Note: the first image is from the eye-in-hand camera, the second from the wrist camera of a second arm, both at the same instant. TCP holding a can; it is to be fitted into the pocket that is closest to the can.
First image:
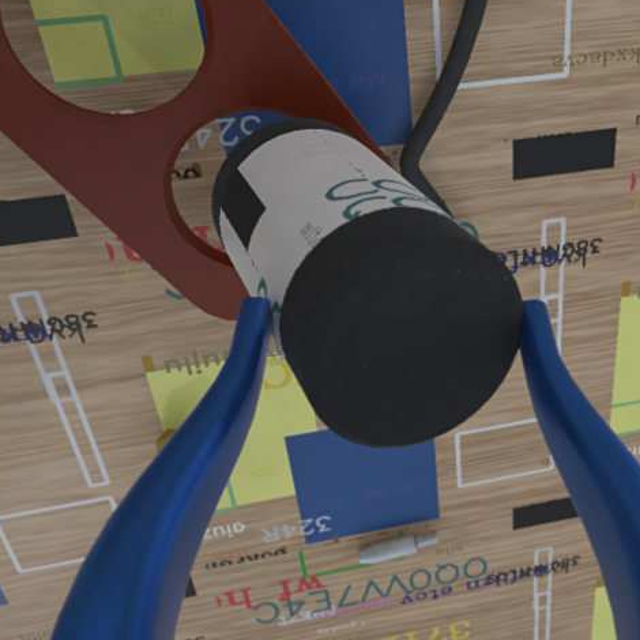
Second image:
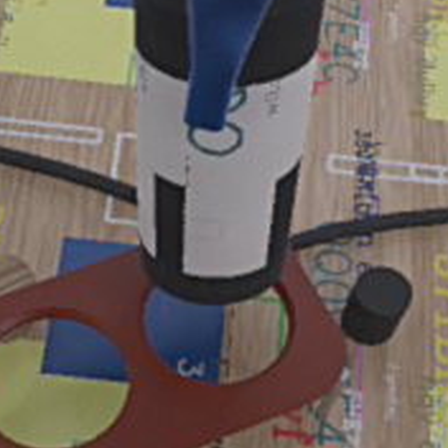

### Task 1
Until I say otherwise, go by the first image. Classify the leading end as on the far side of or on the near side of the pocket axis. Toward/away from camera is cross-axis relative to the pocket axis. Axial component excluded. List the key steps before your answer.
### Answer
The first image: leading end at (296, 199), pocket at (259, 193)
The second image: leading end at (212, 259), pocket at (217, 315)
Let g be the gap along the axis, d the offset away from the first image's camera, and s the offset to the right in the first image
s ≈ 9.9 mm
In the first image it looks 1.7 mm out along the axis: 0.43 g + 0.9 d - 0.04 s = 1.7
In the second image it looks 16.4 mm out along the axis: 0.55 g + 0.01 d + 0.83 s = 16.4
Solving: g = 15.0 mm, d = -4.8 mm
Answer: Near side
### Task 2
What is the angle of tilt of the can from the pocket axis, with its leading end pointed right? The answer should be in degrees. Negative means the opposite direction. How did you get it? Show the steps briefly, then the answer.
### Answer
Leading end at (296, 199)
50 mm back along its center line: (359, 274)
If it were straight, that would be at (308, 299)
The difference has a component of 51.8 px right
At about 4.6 px/mm, that's 51.8 / 4.6 = 11.3 mm
Its back end leans asin(11.3 / 50) = 13° that way, so its leading end points left
Answer: -13
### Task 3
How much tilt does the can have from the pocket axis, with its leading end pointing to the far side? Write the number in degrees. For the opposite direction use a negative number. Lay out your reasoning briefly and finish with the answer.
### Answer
Leading end at (296, 199)
50 mm back along its center line: (359, 274)
If it were straight, that would be at (308, 299)
The difference has a component of 17.1 px to the near side
At about 3.85 px/mm, that's 17.1 / 3.85 = 4.4 mm
Its back end leans asin(4.4 / 50) = 5° that way, so its leading end points to the far side
Answer: 5
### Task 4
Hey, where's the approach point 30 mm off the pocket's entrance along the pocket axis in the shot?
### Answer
(261, 244)
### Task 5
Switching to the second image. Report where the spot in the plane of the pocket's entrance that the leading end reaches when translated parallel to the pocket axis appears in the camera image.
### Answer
(207, 287)
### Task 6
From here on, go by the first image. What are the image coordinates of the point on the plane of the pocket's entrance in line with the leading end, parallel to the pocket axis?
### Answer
(293, 176)
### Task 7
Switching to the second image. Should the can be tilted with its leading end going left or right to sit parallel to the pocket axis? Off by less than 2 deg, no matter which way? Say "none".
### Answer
Left
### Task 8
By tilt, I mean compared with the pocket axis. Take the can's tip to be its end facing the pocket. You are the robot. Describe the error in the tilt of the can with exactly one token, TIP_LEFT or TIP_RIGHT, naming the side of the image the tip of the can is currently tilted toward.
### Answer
TIP_RIGHT
